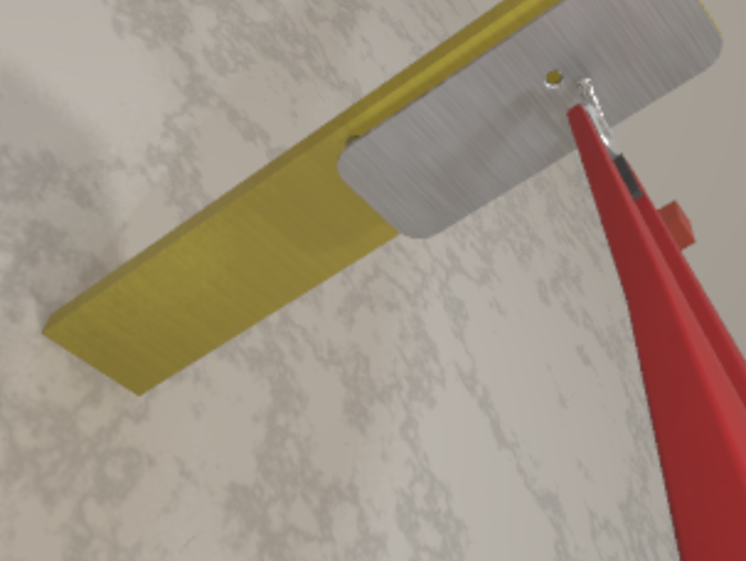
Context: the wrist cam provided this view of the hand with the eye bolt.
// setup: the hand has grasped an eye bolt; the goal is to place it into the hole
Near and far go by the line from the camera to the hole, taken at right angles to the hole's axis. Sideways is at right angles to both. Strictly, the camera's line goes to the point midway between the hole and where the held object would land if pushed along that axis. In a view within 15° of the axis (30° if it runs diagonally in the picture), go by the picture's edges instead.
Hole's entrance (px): (554, 79)
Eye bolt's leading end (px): (584, 84)
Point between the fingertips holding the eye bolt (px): (597, 136)
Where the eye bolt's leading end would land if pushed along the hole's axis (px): (582, 78)
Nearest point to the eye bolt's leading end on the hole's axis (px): (556, 85)

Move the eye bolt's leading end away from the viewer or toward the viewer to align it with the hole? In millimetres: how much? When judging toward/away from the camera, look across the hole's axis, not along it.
Toward, 3 mm

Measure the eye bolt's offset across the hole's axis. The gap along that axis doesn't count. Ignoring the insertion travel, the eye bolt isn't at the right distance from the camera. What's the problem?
It's too far from the camera.

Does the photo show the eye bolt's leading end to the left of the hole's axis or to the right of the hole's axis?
Right

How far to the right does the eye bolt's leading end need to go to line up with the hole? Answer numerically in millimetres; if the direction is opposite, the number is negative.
-7

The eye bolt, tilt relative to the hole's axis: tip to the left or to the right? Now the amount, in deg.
Right, 2.4°

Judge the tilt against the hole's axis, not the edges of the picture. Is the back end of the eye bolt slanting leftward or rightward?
It slants leftward.

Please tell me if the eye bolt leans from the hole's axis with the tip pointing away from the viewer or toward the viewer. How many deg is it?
Toward, 0.5°
